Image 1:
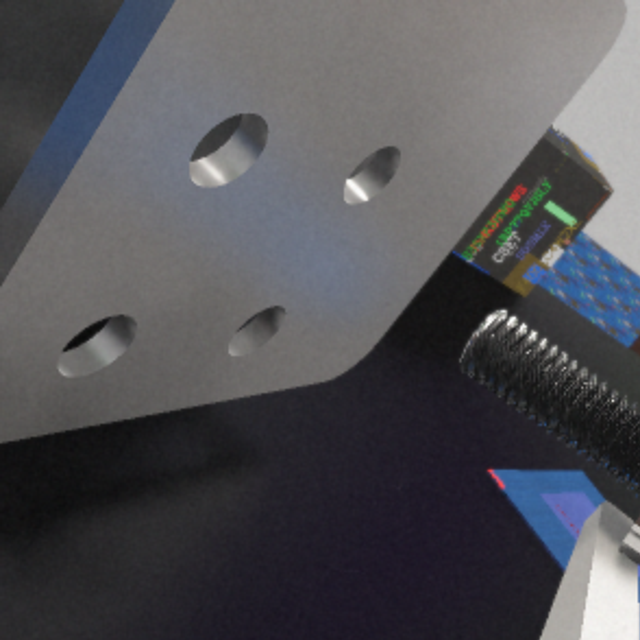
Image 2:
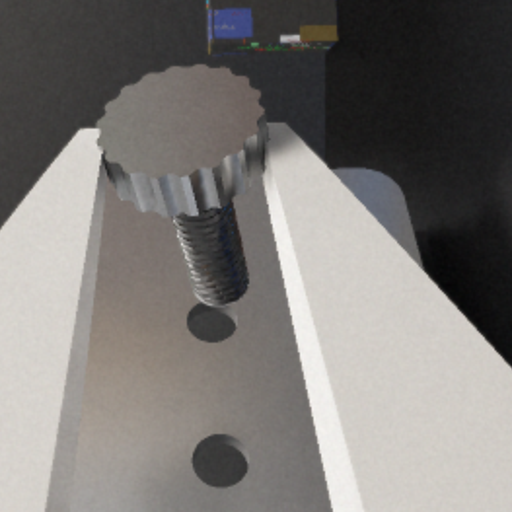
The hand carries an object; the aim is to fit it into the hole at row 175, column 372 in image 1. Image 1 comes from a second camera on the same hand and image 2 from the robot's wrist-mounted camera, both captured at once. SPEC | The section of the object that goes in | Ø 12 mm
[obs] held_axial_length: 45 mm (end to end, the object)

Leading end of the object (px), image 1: (481, 339)
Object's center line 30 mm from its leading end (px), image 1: (638, 451)
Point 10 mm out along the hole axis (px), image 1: (414, 218)
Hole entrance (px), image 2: (212, 320)
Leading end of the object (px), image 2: (221, 285)
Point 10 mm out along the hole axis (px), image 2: (212, 297)
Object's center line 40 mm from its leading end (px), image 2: (184, 141)
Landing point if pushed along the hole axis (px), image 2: (219, 377)
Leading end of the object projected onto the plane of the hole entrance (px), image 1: (315, 170)

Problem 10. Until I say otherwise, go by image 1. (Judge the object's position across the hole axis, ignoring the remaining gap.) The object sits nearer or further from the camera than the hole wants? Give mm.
Nearer, 14.8 mm.

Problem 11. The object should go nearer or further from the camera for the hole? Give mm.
Further, 14.8 mm.

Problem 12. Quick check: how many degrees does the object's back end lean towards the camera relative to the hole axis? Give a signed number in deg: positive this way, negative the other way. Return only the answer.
1

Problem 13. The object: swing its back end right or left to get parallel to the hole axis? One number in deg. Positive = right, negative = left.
-10

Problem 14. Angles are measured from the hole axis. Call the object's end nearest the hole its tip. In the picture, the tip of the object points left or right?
left

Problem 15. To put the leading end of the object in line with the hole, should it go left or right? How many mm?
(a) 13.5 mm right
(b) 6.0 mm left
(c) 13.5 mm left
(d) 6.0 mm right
d

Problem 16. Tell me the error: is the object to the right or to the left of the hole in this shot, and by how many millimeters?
To the left, 6.0 millimeters

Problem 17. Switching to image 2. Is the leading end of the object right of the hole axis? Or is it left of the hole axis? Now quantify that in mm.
Right, 1.9 mm

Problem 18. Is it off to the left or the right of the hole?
right
